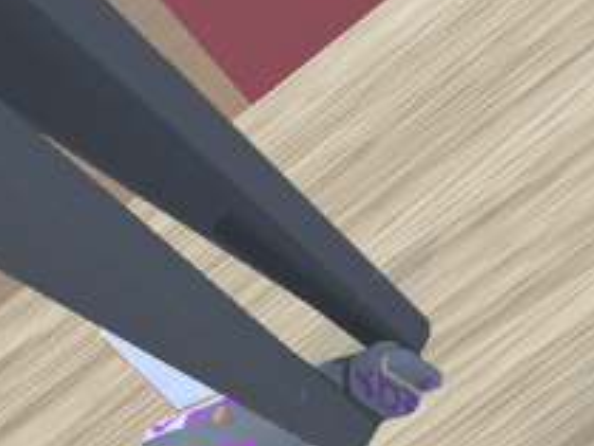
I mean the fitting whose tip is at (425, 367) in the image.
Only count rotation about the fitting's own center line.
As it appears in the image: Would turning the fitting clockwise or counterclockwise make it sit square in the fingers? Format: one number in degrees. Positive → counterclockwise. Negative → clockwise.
-16.9
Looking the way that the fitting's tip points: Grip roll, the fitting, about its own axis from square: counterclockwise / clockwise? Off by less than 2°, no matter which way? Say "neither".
Clockwise
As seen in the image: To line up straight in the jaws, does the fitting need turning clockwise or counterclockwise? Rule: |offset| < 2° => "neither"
Clockwise
